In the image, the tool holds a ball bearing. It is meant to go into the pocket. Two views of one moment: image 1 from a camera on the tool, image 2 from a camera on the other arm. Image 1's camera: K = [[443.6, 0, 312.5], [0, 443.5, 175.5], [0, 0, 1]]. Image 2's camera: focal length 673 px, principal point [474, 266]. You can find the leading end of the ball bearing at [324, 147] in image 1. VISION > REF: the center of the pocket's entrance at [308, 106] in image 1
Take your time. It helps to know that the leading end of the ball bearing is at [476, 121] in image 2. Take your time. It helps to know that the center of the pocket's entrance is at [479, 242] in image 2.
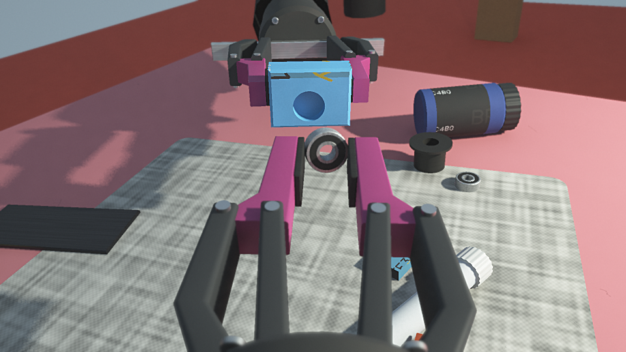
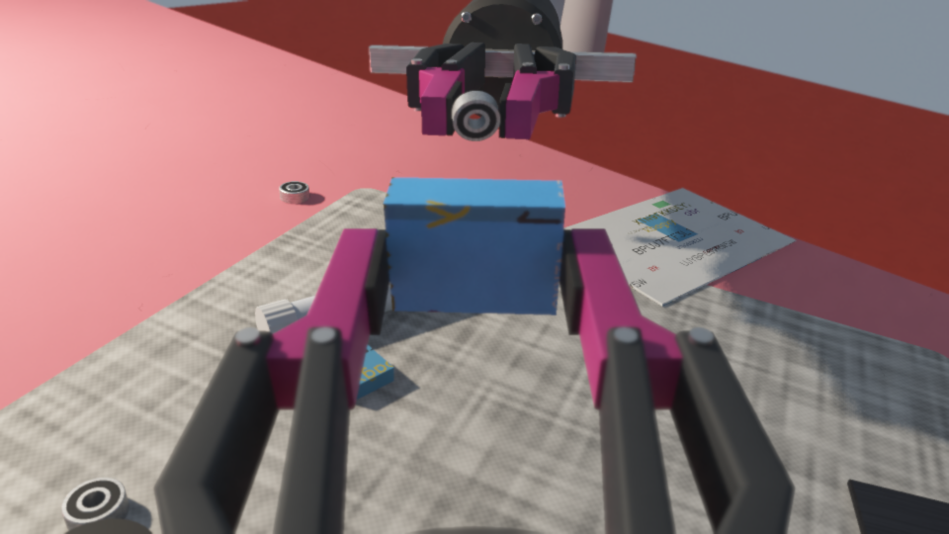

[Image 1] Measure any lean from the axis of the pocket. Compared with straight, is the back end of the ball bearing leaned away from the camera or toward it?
Toward the camera
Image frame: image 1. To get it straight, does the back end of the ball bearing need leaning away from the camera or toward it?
Away from the camera
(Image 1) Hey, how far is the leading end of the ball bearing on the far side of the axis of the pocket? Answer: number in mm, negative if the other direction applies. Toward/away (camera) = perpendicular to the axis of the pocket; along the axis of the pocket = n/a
-8
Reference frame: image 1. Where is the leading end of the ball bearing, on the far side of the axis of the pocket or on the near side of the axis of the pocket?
near side
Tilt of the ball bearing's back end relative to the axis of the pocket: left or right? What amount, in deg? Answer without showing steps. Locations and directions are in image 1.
right, 8°
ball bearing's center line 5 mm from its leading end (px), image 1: [326, 151]
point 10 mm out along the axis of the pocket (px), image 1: [309, 113]
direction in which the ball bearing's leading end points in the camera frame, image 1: [-0.17, -0.34, 0.92]
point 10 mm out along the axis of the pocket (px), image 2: [480, 224]
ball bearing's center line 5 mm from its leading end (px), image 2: [475, 114]
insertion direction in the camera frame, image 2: [-0.04, 0.56, -0.83]
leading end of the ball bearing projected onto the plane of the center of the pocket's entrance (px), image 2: [466, 216]
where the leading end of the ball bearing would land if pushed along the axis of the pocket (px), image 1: [315, 91]
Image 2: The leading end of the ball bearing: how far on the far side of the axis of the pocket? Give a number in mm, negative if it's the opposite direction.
-8
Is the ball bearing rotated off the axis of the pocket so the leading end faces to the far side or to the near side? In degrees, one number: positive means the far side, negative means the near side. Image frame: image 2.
9
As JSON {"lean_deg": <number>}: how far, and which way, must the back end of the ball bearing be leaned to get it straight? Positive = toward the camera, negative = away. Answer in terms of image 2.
{"lean_deg": -9}
